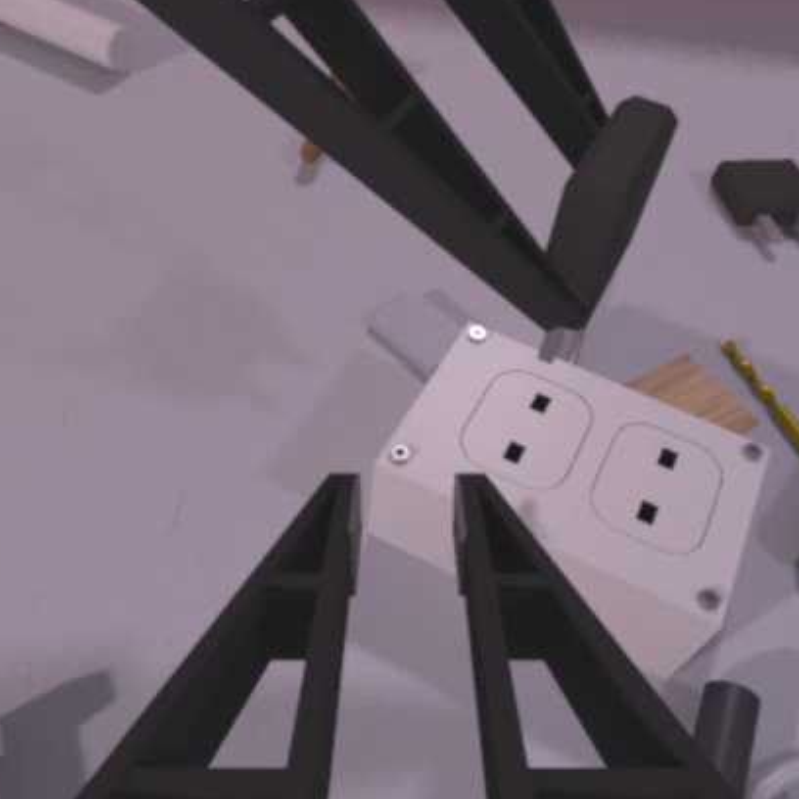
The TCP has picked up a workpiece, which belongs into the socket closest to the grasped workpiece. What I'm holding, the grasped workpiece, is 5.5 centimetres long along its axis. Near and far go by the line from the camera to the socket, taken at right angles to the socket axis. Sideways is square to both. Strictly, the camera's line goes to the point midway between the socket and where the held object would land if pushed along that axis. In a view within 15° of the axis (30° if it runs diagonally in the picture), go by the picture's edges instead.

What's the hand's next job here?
It's lined up and straight, so push it straight in.
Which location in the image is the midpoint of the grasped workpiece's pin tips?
(562,328)
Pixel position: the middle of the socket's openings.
(527,427)
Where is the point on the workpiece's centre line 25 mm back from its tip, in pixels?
(588,253)
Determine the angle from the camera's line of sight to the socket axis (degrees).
39.4°
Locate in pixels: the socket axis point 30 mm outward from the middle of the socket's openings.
(550,362)
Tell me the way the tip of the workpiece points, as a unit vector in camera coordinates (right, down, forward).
[-0.09, 0.58, 0.81]
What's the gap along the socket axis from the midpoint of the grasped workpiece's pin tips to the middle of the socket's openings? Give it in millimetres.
43 mm
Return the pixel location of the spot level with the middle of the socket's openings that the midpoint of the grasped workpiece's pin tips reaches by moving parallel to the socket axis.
(527,427)
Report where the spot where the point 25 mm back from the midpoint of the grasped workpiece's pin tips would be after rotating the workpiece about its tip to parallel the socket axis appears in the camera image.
(588,254)
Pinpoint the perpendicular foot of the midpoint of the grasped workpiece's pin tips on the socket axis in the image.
(562,328)
